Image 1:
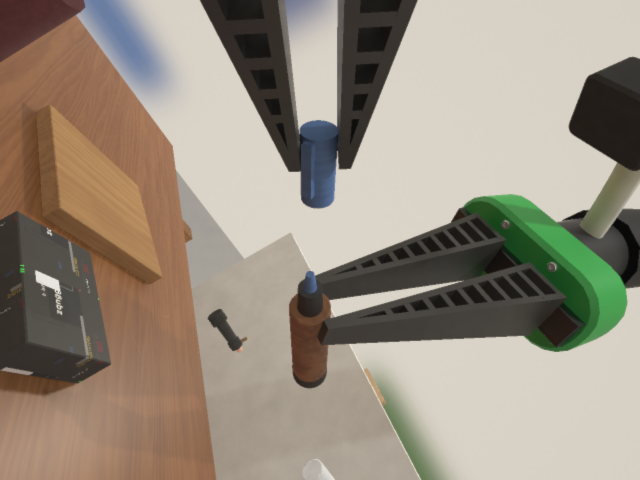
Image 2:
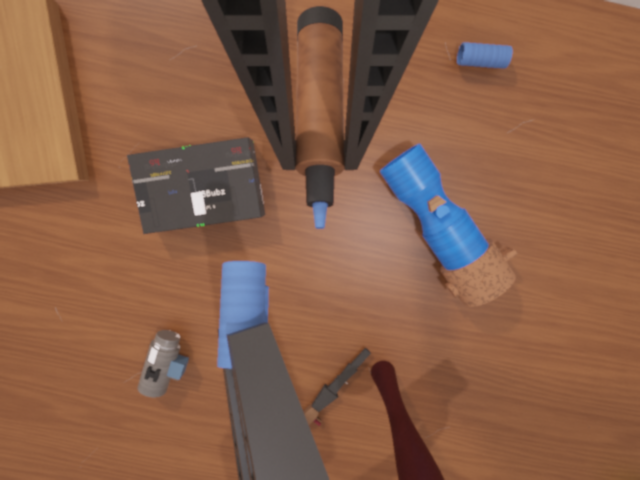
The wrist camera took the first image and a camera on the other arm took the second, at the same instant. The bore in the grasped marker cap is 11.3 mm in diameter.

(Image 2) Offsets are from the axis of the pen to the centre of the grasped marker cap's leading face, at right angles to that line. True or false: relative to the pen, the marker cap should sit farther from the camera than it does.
True

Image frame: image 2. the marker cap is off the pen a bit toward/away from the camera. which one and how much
toward, 11.0 mm

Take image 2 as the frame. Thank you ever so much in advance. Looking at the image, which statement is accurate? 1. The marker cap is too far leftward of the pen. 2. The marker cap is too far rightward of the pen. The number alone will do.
1

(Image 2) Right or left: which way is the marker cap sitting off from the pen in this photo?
left
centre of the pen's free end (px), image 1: [310, 274]
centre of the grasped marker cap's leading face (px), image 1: [317, 198]
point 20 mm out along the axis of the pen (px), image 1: [310, 237]
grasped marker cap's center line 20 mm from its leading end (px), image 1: [318, 155]
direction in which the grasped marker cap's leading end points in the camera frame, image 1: [-0.02, 0.69, 0.73]
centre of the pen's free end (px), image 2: [320, 228]
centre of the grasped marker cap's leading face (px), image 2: [244, 264]
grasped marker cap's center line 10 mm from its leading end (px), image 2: [243, 296]
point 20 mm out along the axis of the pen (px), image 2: [320, 285]
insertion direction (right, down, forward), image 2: [0.00, -0.98, 0.20]
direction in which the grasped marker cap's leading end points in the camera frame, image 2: [0.00, -0.98, 0.20]
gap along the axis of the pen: 14.7 mm
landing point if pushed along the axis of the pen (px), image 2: [246, 218]
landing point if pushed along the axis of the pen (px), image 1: [316, 224]

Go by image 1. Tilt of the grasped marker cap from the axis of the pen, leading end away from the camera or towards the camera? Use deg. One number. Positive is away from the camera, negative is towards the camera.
0

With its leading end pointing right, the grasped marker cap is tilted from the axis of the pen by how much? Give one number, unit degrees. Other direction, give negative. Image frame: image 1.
0

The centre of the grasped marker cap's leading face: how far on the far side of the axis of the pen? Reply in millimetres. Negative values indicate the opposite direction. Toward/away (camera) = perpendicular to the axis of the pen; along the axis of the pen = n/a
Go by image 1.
26.8

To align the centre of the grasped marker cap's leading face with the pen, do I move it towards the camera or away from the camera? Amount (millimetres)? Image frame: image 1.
26.8 mm towards
